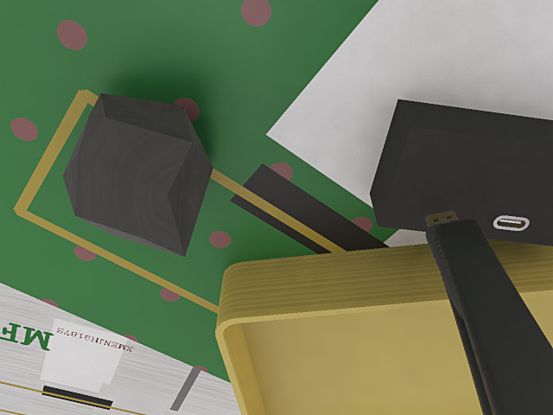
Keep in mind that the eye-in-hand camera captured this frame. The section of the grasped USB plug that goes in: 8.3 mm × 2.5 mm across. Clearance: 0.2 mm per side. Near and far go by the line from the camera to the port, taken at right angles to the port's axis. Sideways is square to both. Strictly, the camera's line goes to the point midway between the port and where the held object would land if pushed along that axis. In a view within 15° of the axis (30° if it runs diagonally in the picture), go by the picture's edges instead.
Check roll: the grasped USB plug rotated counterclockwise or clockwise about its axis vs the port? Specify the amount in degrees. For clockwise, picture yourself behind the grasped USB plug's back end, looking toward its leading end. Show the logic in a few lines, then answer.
Across its leading end, its midline runs from (425, 219) to (454, 212)
Matched to the port, that would run from (425, 214) to (453, 217)
So it's rolled about 24° counterclockwise
=> 24° counterclockwise

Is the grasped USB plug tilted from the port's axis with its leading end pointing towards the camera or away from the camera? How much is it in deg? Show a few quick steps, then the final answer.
Leading end at (439, 215)
10 mm back along its center line: (449, 236)
If it were straight, that would be at (449, 238)
The difference has a component of 0.9 px towards the camera
At about 2.77 px/mm, that's 0.9 / 2.77 = 0.3 mm
Its back end leans asin(0.3 / 10) = 2° that way, so its leading end points away from the camera
=> 2° away

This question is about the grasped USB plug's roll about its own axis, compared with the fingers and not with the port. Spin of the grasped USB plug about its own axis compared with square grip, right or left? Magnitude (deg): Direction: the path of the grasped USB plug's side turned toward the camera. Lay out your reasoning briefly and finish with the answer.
Across its leading end, its midline runs from (425, 219) to (454, 212)
Square in the fingers, that would run from (425, 219) to (454, 212)
So it's rolled about 0°
=> 0°

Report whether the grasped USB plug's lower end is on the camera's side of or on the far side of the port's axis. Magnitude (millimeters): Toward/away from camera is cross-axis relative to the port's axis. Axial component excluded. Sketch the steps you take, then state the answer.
Leading end at (439, 215), port at (511, 223)
Gap along the axis ≈ 3.3 mm
Pushed straight in, it lands at (436, 208)
Its miss has a component of 44.1 px towards the camera
Scale that way ≈ 2.55 px/mm
Offset = 44.1 / 2.55 = 17.3 mm
=> 17.3 mm to the camera's side

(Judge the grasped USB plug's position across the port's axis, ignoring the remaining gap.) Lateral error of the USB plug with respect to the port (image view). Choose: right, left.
Left

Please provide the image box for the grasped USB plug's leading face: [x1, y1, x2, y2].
[425, 209, 454, 221]

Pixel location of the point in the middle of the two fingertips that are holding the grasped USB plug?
(455, 244)

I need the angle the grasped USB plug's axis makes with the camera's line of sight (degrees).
39

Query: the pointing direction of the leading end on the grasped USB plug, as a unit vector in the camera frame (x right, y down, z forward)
[-0.01, -0.56, 0.83]

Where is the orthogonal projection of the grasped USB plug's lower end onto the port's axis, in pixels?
(515, 230)
